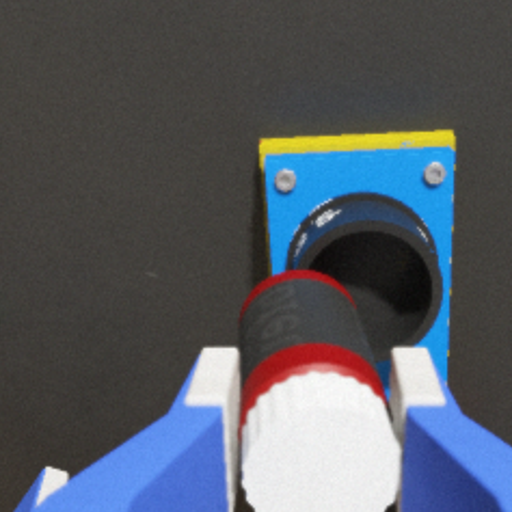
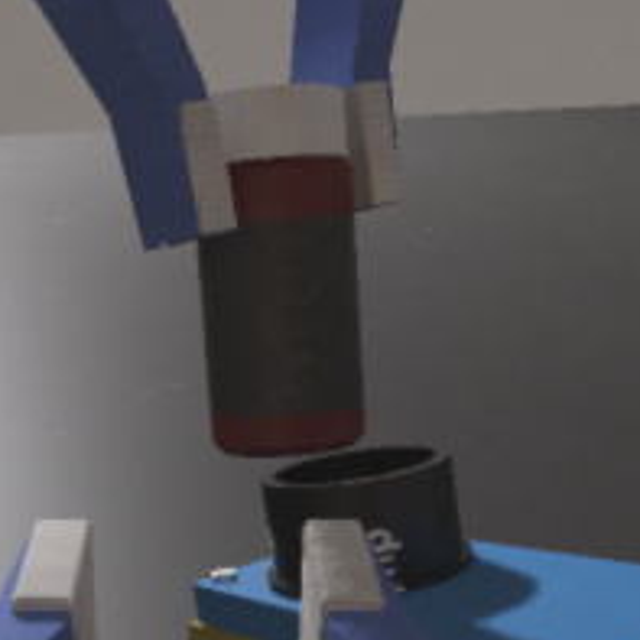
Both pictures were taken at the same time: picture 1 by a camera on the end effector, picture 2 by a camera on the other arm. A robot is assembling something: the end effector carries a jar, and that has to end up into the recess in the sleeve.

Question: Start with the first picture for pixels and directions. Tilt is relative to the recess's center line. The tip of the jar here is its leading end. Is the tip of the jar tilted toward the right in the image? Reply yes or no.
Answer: no
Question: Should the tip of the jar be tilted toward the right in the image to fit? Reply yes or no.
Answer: yes
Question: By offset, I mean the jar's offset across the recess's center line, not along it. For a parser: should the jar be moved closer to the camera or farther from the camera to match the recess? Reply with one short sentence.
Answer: It should be moved closer to the camera.
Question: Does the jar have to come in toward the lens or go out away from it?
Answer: in
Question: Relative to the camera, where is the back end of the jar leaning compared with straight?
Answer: Away from the camera
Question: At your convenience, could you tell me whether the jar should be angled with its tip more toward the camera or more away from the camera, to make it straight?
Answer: Away
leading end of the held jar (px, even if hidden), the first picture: (298, 323)
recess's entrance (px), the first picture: (367, 294)
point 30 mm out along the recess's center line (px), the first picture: (376, 340)
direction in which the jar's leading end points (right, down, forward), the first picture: [-0.09, -0.46, 0.89]
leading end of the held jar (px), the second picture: (289, 446)
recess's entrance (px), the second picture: (354, 464)
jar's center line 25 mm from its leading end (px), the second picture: (280, 319)
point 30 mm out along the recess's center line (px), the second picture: (333, 322)
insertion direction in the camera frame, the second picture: [0.17, 0.96, 0.22]
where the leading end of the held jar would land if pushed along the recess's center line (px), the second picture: (295, 486)
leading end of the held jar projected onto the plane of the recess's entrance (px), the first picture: (298, 311)
